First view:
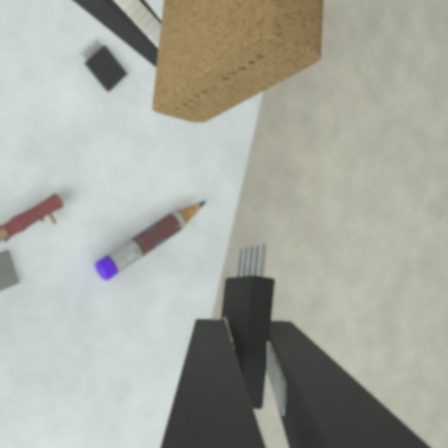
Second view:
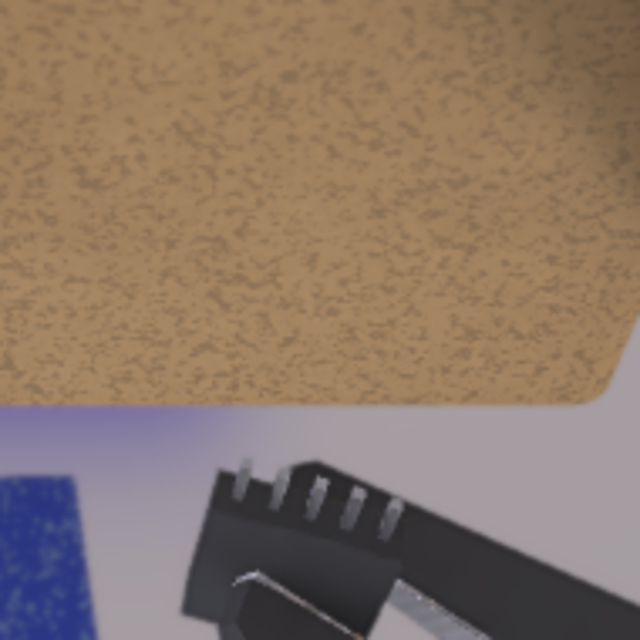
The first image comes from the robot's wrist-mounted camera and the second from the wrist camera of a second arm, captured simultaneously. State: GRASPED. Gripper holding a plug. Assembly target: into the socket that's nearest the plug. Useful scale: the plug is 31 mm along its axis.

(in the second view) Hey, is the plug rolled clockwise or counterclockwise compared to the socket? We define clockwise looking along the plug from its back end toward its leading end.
Counterclockwise
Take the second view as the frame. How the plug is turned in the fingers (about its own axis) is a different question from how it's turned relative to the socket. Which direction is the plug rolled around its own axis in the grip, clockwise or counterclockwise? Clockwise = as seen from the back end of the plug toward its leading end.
Clockwise
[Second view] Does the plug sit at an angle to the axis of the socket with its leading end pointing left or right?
Right
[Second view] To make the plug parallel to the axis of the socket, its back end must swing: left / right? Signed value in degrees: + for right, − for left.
4
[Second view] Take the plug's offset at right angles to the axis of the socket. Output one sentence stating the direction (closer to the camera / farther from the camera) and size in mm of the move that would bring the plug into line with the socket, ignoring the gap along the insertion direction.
Move it 5 mm closer to the camera.
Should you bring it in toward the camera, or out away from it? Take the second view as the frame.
In toward the camera
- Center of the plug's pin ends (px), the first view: [252, 246]
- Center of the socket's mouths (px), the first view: [243, 68]
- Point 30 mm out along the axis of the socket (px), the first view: [232, 204]
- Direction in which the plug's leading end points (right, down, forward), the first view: [0.12, -0.98, 0.18]
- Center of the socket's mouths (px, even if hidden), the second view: [400, 335]
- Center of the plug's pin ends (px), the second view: [321, 483]
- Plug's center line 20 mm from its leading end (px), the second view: [287, 574]
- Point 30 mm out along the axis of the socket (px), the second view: [354, 511]
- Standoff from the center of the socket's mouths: 38 mm
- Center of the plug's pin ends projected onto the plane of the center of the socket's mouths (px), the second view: [372, 264]
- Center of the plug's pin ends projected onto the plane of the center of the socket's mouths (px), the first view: [263, 78]
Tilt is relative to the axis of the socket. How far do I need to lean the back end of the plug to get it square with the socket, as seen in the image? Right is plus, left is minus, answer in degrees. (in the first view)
2°
